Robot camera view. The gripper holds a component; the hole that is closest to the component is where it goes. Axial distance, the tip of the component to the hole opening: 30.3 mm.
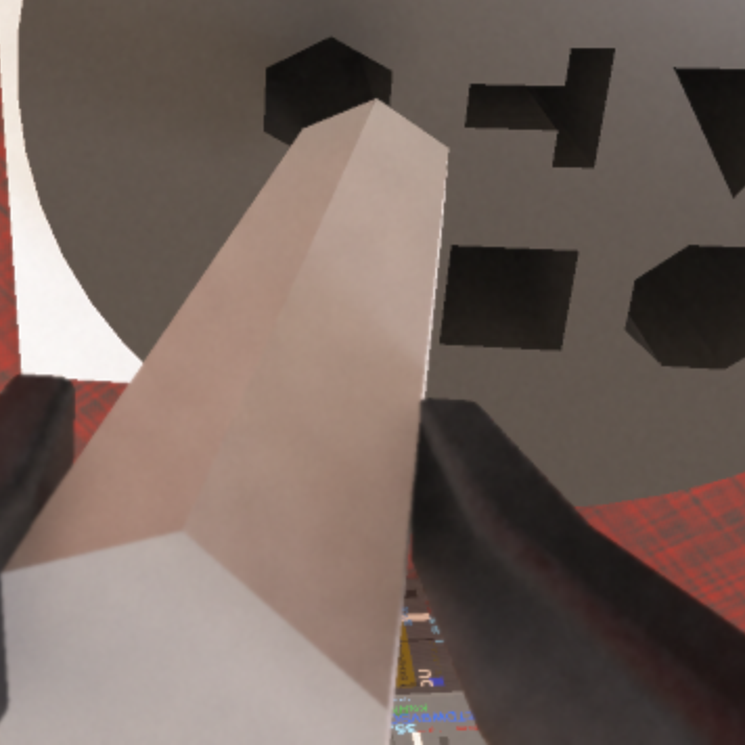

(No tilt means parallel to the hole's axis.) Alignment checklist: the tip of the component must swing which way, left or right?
left
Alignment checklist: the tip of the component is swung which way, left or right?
right
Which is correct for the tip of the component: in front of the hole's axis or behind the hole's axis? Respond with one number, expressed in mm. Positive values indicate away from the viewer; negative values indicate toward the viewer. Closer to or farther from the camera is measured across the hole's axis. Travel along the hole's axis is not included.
3
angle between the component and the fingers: 18.9 degrees
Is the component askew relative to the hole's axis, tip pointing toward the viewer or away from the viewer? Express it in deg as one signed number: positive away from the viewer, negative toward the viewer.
15.8
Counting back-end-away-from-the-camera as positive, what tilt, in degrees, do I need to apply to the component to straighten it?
15.8 degrees
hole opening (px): (326, 102)
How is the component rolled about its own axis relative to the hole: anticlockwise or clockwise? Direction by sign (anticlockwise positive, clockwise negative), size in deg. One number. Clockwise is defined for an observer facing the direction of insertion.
0.0
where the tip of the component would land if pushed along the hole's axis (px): (350, 107)
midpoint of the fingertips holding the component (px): (239, 472)
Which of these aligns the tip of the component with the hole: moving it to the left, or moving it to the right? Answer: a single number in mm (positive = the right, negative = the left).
-5
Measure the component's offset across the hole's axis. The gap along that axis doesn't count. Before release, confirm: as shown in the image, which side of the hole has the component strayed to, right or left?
Right
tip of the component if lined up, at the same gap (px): (343, 171)
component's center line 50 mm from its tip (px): (333, 285)
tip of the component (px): (371, 177)
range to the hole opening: 21.2 cm
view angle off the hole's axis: 27.1 degrees
